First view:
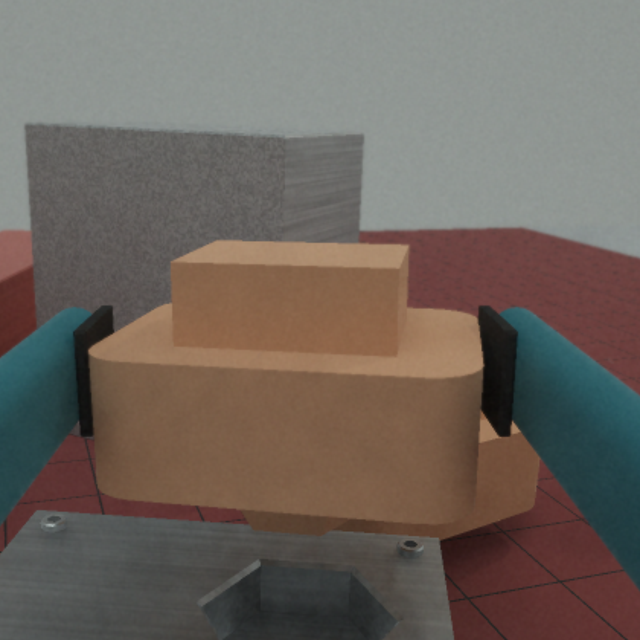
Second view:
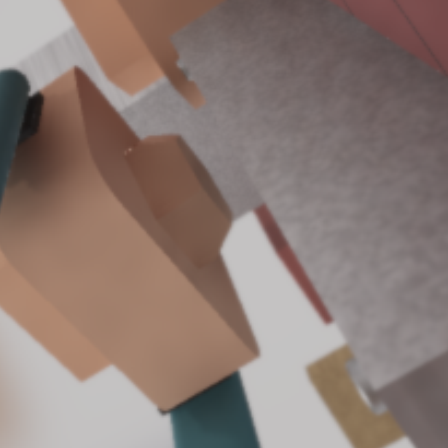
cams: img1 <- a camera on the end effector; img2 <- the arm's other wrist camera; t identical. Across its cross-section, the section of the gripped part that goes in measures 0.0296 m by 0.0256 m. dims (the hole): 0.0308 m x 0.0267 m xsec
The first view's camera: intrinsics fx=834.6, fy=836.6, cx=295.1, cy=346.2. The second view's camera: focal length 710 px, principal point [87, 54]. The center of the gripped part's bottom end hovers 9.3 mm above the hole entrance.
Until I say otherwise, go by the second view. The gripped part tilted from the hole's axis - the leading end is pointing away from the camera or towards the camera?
towards
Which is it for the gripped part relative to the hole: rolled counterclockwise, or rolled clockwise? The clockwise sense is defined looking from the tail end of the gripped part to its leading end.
clockwise
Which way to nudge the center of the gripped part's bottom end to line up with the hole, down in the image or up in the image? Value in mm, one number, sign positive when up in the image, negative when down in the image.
-7
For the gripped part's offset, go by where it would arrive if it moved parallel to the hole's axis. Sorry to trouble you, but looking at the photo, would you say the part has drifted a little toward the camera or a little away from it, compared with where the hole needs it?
away
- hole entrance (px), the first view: [299, 609]
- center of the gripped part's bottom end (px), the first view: [297, 507]
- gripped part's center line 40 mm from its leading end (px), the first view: [297, 276]
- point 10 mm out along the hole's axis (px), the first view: [301, 552]
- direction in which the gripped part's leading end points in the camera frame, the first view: [0.00, 0.97, 0.25]
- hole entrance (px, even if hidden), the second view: [265, 187]
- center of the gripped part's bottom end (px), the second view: [204, 177]
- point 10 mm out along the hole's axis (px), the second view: [216, 216]
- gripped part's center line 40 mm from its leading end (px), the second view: [43, 280]
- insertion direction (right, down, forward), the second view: [0.83, -0.55, -0.13]
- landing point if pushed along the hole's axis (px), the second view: [245, 153]
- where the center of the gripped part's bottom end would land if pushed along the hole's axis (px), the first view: [296, 555]
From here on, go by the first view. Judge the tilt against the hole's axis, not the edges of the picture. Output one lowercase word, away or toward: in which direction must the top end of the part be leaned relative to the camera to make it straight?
toward
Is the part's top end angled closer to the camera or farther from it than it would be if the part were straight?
It's angled farther from the camera.
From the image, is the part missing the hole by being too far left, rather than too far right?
Yes
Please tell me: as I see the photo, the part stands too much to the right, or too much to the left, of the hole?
Too much to the left
